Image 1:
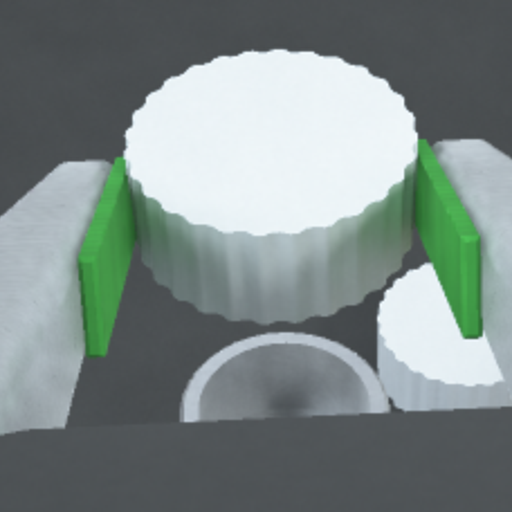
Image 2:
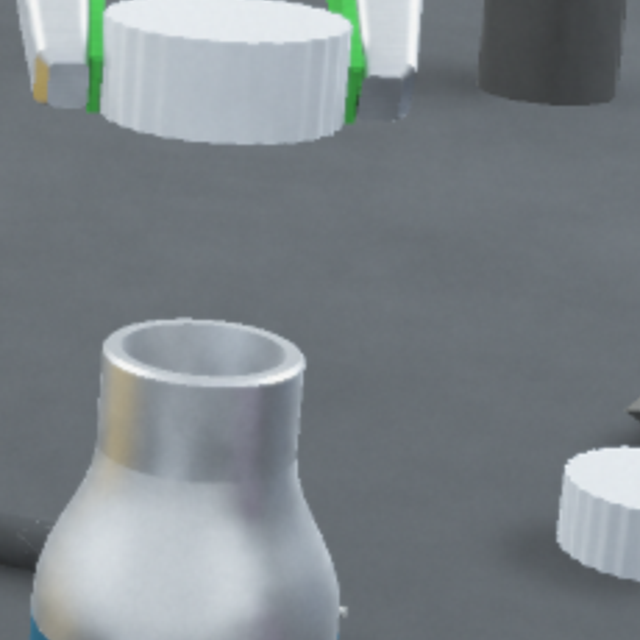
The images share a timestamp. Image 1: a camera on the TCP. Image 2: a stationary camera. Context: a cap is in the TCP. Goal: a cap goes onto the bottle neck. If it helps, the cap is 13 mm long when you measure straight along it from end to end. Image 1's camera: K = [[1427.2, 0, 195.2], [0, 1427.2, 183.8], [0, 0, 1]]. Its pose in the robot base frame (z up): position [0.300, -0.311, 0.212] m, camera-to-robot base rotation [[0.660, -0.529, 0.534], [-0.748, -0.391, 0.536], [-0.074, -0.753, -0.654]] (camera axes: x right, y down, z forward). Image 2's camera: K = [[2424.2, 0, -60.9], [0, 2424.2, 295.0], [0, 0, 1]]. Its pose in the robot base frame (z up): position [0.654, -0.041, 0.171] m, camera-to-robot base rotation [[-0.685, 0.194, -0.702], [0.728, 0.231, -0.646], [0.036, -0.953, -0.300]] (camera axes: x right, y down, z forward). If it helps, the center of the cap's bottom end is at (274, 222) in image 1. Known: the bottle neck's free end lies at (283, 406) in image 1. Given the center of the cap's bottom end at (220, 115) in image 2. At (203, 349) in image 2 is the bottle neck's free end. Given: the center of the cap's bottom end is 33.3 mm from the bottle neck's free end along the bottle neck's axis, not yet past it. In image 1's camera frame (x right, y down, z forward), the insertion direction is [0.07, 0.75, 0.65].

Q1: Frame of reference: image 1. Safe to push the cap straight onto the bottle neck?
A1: Yes. It's lined up and straight, so guide it straight on.
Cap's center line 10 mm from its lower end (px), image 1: (270, 158)
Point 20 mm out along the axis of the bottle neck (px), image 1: (278, 301)
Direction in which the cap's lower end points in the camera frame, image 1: [0.07, 0.75, 0.65]
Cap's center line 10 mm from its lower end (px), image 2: (226, 42)
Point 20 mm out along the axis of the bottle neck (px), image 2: (213, 210)
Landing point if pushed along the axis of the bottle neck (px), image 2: (203, 349)
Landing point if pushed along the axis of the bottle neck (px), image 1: (283, 406)
